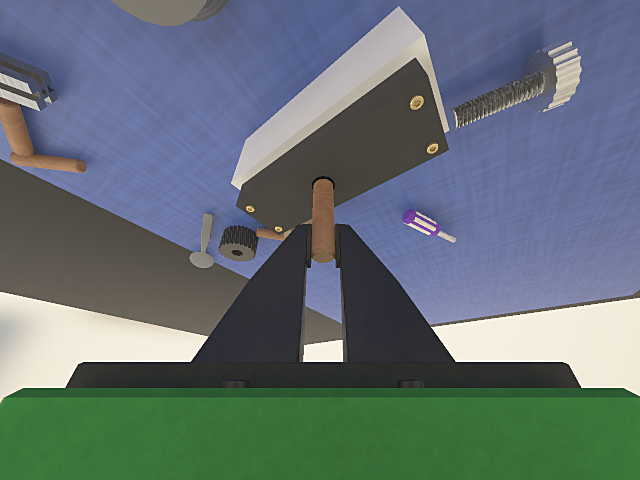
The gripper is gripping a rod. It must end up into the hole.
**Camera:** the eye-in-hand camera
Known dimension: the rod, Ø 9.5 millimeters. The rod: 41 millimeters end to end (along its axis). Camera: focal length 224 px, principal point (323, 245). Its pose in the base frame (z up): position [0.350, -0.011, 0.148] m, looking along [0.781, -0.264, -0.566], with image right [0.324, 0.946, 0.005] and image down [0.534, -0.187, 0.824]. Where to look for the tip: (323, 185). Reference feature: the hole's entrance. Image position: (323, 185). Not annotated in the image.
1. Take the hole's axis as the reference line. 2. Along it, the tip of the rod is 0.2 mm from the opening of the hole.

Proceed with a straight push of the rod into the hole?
Yes. It's lined up and straight, so slide it straight in.
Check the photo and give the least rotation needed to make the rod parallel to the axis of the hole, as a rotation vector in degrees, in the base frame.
[0, 0, 0]
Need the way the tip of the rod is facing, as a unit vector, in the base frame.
[0.00, 0.01, -1.00]
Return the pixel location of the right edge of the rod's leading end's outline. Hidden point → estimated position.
(331, 185)
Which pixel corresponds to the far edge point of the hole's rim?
(323, 194)
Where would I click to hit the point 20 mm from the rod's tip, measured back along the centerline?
(323, 216)
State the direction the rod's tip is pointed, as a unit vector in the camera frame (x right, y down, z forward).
[0.00, -0.83, 0.56]
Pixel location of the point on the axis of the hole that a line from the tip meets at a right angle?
(323, 186)
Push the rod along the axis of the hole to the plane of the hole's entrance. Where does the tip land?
(323, 185)
